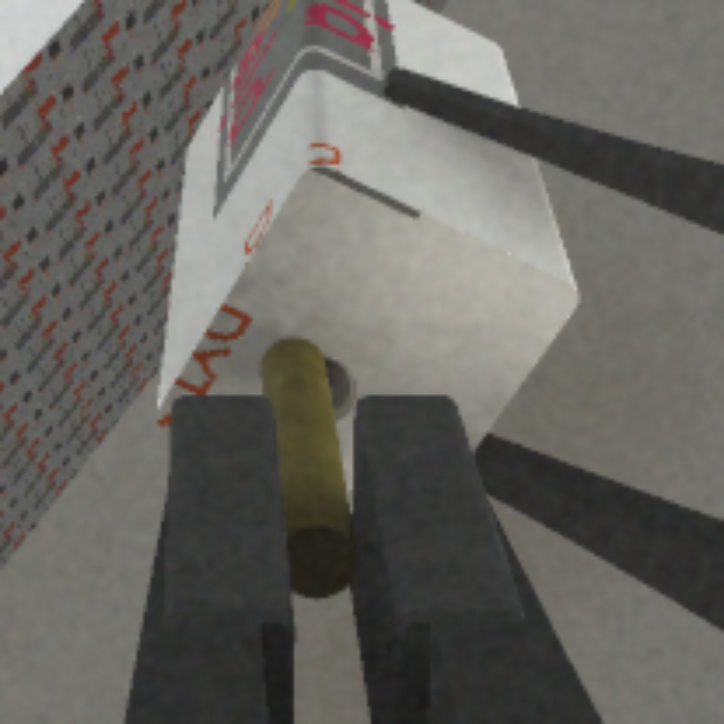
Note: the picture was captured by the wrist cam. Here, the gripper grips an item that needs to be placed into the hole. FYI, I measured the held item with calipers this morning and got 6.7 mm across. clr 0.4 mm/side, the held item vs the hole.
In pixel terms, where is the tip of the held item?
x=293, y=367

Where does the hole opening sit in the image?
x=313, y=390

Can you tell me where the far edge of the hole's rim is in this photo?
x=314, y=421

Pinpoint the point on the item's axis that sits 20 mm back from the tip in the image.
x=305, y=469

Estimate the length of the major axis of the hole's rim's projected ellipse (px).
73

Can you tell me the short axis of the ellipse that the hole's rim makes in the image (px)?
61

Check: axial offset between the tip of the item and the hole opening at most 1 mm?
yes

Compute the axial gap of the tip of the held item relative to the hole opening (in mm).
0.7

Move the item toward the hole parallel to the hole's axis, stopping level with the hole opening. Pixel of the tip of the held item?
x=293, y=363

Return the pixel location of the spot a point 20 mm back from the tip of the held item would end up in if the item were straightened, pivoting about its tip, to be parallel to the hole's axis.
x=294, y=497

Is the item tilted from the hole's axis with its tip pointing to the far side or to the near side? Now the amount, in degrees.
8 deg to the far side

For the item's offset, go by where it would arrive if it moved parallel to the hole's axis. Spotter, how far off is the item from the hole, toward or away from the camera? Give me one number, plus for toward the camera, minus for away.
+3.4 mm

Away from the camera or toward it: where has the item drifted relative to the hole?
Toward it

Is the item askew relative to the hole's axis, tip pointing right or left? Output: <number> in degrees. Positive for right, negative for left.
-3

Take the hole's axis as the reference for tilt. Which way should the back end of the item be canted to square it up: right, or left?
It should be canted left.
